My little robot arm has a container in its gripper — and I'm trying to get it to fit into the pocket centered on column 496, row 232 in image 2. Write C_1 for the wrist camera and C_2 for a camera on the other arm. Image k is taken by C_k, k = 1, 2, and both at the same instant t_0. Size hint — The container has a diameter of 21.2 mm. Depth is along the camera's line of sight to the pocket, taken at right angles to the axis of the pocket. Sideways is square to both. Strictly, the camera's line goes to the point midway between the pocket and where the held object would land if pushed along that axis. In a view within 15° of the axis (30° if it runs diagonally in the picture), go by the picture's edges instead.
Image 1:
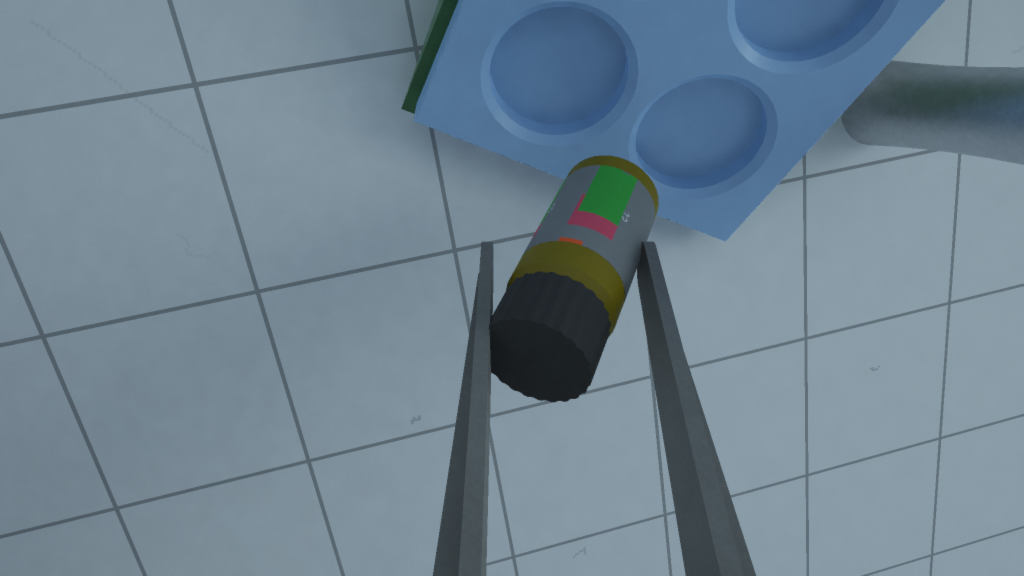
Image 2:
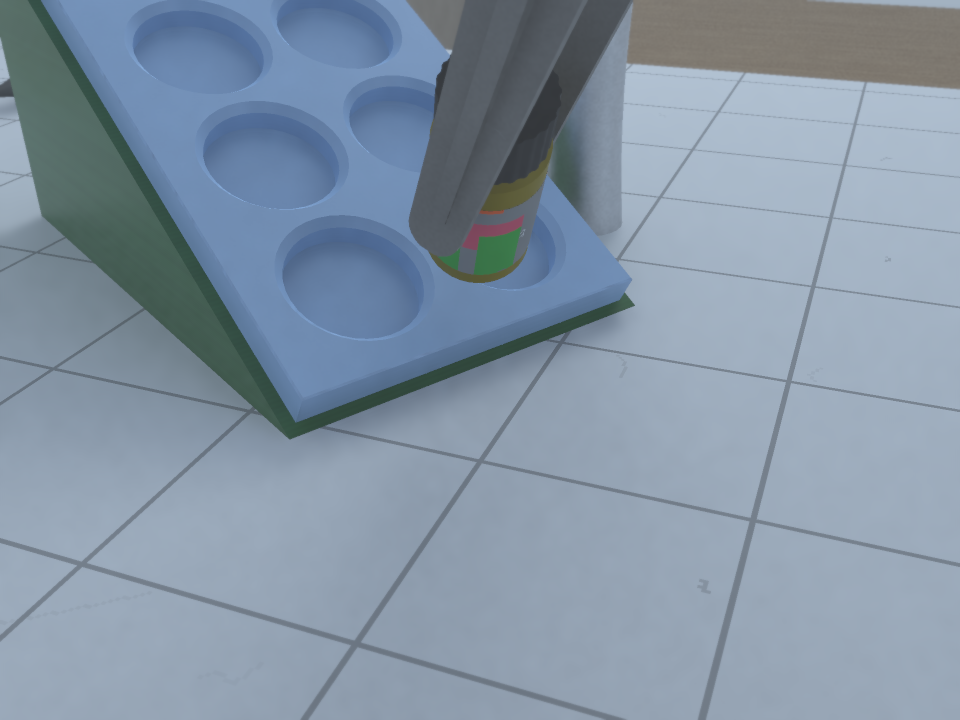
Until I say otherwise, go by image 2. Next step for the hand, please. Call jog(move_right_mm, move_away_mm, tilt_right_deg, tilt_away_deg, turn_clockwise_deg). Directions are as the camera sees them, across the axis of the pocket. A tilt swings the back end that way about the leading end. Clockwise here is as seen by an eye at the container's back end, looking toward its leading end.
jog(3.3, 22.5, 6, 20, 0)
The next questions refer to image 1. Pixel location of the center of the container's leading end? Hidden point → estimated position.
(612, 192)
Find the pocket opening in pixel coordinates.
(701, 141)
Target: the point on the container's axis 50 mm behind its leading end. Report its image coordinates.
(538, 354)
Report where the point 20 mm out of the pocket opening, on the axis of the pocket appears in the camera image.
(720, 193)
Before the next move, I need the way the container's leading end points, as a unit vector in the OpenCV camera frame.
[0.35, -0.64, 0.68]
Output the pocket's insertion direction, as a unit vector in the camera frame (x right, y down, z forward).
[0.00, -0.71, 0.71]
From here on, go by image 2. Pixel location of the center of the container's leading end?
(476, 240)
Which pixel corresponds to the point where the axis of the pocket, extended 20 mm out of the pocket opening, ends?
(524, 170)
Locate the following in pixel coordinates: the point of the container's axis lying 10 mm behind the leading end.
(479, 216)
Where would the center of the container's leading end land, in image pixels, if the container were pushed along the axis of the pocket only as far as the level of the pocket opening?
(454, 291)
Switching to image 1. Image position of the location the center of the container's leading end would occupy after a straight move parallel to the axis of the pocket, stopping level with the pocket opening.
(605, 149)
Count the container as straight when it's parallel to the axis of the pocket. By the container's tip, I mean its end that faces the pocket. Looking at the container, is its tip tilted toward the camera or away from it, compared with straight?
away
